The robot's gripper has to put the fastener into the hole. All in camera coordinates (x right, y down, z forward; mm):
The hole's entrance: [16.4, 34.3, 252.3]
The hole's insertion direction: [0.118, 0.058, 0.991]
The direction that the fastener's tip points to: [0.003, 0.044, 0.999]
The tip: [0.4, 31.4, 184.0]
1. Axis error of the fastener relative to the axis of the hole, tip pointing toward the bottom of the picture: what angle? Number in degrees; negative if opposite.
-0.8

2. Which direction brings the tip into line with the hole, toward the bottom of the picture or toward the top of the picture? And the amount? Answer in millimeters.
Up, 1.1 mm

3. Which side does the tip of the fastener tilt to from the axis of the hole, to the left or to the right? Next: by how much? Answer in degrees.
Left, 6.6°

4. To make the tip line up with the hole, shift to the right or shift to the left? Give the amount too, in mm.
Right, 7.8 mm
